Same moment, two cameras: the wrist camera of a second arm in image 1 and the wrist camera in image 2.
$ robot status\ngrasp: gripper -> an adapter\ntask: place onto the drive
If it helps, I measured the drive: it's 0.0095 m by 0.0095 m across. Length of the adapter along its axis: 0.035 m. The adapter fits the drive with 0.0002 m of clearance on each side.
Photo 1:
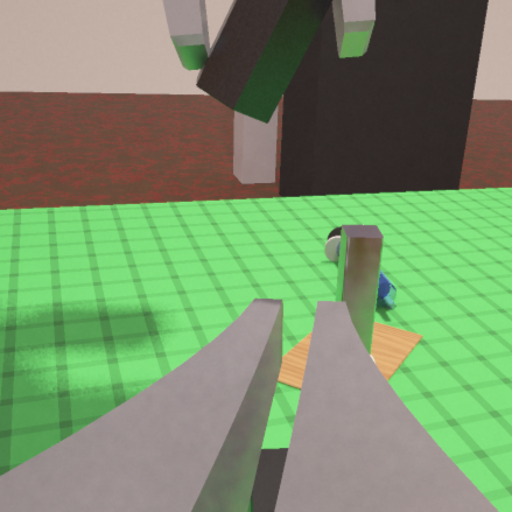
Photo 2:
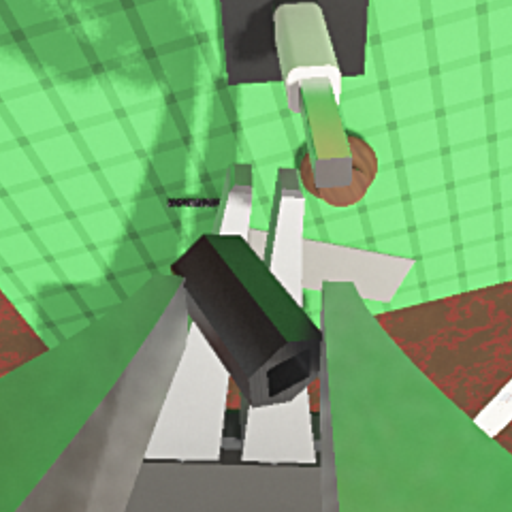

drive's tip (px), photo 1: [362, 231]
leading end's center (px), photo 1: [231, 100]
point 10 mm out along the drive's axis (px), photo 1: [366, 193]
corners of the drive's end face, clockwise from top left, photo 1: [341, 224], [376, 225], [384, 238], [347, 237]
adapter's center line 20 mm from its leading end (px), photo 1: [272, 20]
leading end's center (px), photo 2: [208, 265]
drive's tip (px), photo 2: [333, 172]
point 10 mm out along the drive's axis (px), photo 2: [339, 197]
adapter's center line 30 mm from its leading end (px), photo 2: [275, 355]
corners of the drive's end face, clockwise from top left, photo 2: [316, 159], [352, 156], [351, 185], [315, 188]
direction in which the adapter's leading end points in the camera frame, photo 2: [-0.53, -0.60, 0.60]
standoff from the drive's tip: 30.8 mm
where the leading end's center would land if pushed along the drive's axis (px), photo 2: [204, 181]
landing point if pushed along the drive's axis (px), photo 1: [229, 227]
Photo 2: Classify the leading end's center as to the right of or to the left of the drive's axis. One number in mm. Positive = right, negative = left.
-33.4
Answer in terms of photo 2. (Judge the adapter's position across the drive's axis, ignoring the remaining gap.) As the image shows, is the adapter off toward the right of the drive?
No
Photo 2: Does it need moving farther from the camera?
Yes.
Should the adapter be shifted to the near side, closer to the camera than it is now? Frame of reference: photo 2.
No
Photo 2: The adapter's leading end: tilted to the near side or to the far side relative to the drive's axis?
near side
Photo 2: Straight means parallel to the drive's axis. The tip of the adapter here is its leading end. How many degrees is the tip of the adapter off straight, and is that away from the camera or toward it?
3.2°, toward the camera
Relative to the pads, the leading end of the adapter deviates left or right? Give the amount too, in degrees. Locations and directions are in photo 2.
left, 33.9°
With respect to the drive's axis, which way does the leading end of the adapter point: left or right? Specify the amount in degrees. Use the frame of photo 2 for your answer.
left, 25.3°
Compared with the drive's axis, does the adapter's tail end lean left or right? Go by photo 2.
right
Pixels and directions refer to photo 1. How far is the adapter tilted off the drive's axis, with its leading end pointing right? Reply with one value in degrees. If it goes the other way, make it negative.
-25.4
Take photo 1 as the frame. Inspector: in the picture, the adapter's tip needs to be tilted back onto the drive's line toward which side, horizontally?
Right
